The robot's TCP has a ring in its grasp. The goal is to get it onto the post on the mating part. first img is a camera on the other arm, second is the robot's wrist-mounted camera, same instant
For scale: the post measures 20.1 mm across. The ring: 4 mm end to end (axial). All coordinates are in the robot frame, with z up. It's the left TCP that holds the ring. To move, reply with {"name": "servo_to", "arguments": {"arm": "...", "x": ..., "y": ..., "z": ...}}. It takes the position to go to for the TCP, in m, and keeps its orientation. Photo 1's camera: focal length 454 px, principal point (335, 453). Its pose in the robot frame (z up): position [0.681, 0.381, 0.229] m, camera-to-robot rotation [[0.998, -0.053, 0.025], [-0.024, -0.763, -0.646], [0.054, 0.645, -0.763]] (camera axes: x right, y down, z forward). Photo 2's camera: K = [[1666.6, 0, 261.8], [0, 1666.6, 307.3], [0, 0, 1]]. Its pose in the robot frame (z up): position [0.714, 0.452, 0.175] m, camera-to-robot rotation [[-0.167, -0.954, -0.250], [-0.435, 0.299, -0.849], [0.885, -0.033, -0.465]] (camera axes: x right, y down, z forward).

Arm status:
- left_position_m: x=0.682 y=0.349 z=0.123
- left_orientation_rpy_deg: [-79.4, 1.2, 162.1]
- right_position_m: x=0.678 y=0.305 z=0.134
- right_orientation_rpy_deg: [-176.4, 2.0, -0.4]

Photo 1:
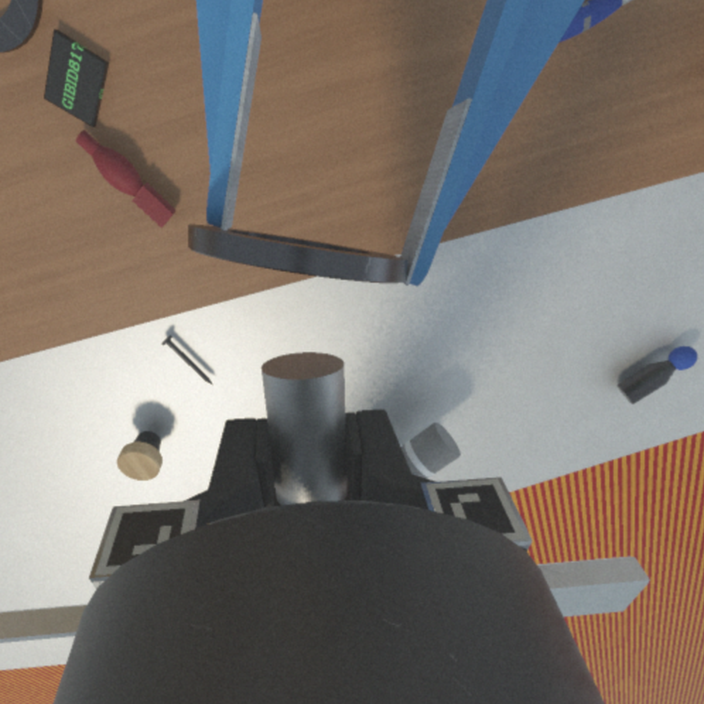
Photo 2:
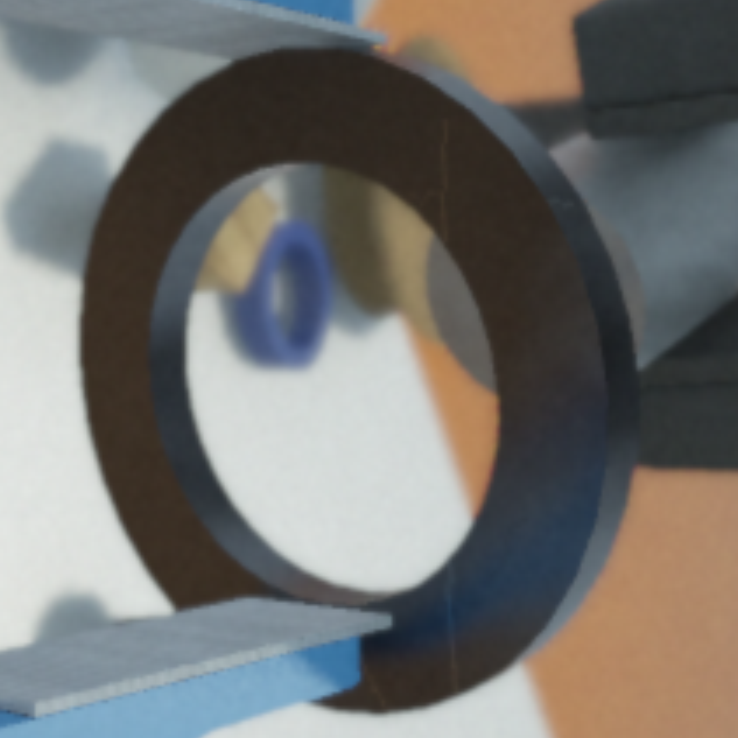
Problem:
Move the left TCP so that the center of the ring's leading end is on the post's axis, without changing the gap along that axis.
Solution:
{"name": "servo_to", "arguments": {"arm": "left", "x": 0.681, "y": 0.350, "z": 0.126}}
